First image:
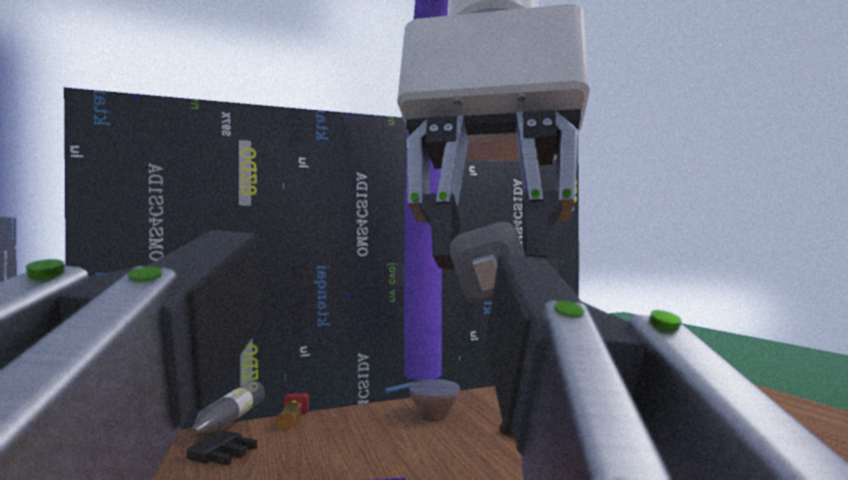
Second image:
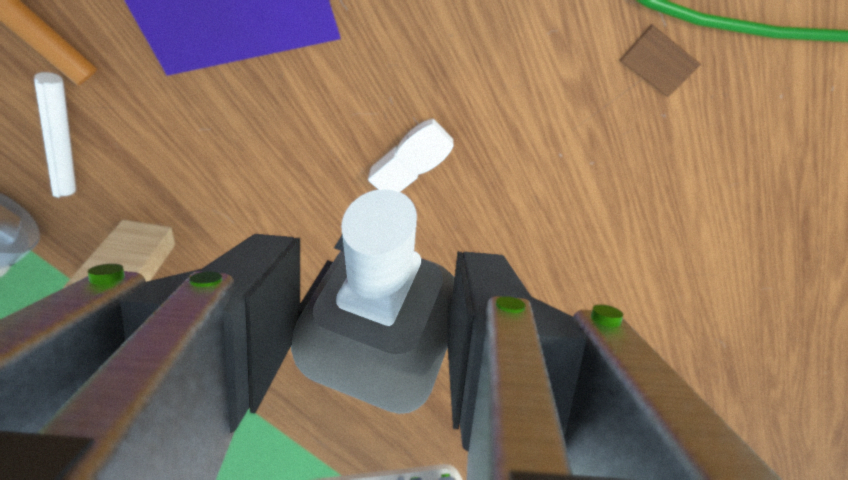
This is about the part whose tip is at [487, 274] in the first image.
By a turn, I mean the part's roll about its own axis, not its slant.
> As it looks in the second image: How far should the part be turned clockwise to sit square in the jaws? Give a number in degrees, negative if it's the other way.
-16.9
